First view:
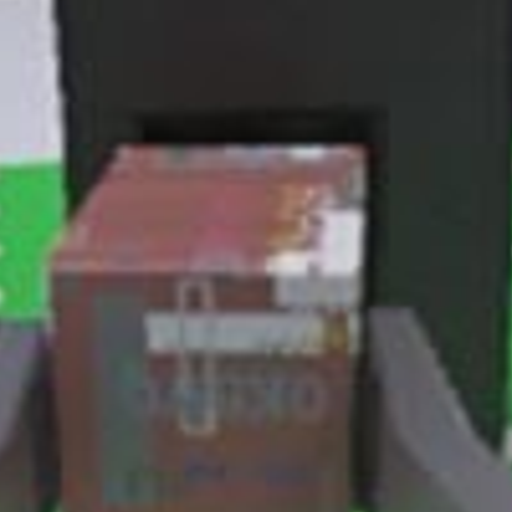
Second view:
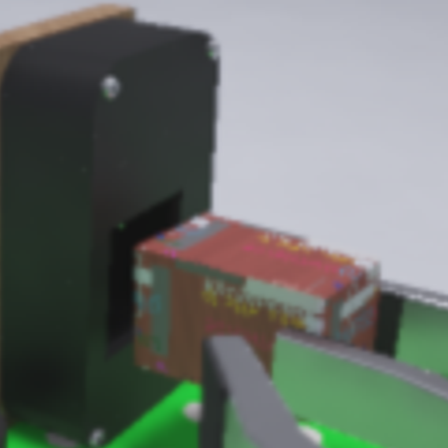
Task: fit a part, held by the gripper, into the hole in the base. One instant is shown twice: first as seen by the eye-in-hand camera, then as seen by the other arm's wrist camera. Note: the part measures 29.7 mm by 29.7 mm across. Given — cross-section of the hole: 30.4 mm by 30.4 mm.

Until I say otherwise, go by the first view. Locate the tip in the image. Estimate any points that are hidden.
(245, 260)

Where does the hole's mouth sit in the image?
(259, 233)

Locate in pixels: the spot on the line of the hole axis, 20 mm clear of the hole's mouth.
(261, 289)

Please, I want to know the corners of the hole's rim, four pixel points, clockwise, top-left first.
(138, 127), (372, 120), (372, 335), (150, 341)

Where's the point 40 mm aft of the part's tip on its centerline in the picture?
(211, 378)

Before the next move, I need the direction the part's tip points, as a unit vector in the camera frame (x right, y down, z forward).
[0.18, -0.33, 0.93]

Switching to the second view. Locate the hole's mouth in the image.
(145, 273)

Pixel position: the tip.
(170, 286)

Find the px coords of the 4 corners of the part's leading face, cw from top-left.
(135, 248), (203, 215), (200, 321), (134, 360)

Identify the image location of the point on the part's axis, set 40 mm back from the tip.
(314, 329)

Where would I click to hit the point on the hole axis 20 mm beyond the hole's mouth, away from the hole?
(216, 294)

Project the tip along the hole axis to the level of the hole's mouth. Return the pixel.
(141, 278)

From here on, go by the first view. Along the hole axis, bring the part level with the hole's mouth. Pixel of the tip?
(244, 238)

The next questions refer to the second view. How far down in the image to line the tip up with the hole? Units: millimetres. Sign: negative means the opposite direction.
-1.4

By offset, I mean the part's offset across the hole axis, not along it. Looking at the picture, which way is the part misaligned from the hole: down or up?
Down

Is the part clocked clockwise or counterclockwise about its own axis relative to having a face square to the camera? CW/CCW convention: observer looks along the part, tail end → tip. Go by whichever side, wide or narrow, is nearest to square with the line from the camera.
Counterclockwise

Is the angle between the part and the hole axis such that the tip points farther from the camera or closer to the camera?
Farther

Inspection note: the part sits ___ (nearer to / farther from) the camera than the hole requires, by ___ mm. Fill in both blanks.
Nearer to, 1.4 mm

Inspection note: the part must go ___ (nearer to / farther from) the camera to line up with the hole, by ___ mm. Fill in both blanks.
Farther from, 1.4 mm

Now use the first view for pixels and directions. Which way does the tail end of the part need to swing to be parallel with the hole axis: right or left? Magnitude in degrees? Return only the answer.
Right, 5°

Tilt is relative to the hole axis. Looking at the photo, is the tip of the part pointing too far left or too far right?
It's pointing too far right.
